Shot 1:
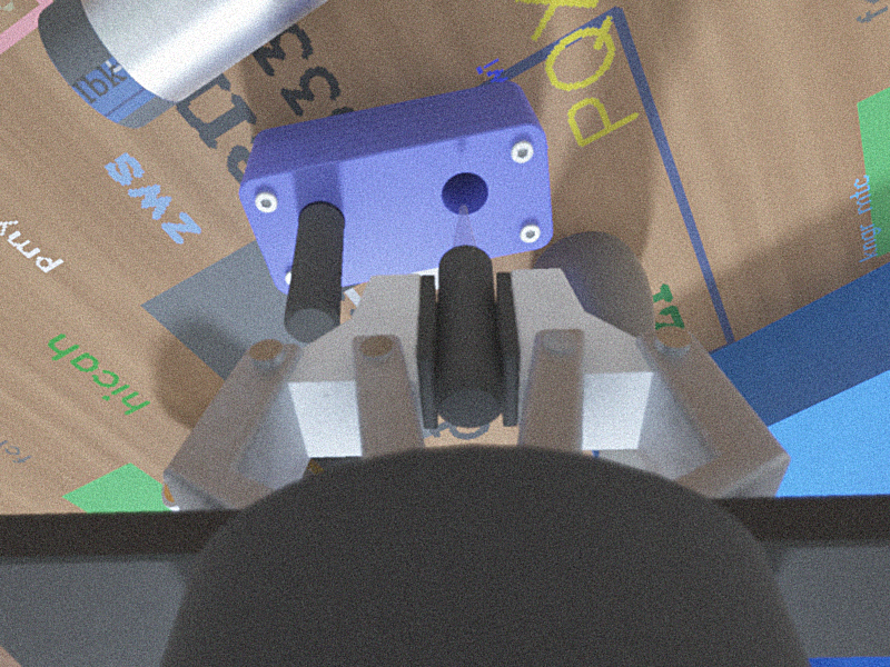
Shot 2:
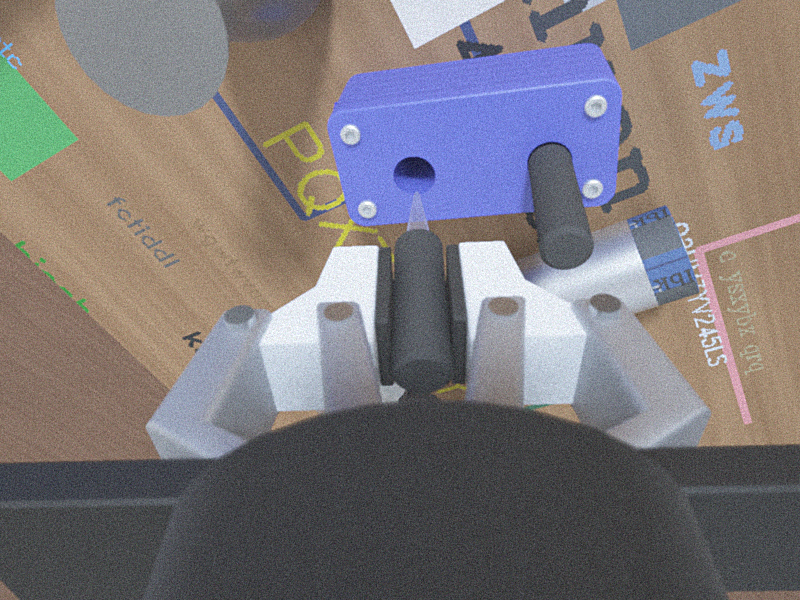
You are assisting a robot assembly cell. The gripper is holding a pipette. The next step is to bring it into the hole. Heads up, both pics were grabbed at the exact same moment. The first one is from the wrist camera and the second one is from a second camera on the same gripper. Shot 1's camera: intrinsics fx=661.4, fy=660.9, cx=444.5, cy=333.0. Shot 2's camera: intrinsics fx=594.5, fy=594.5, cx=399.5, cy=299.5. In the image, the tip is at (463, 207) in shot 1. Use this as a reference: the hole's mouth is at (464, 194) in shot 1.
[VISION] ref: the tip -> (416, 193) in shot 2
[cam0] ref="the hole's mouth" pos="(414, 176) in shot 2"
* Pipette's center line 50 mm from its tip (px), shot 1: (468, 368)
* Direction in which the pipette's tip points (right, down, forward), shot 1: [0.01, -0.64, 0.77]
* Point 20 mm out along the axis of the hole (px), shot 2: (406, 219)
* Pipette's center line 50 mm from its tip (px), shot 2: (421, 340)
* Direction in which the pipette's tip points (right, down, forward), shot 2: [0.01, -0.64, 0.77]
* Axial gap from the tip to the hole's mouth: 7 mm
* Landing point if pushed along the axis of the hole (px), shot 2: (419, 179)
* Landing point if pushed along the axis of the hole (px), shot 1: (459, 190)
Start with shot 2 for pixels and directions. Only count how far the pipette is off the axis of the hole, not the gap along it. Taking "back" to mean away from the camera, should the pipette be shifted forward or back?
forward
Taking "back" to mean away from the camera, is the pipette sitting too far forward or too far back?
too far back
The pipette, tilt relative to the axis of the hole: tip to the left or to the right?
Left
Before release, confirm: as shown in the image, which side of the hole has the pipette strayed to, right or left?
Right
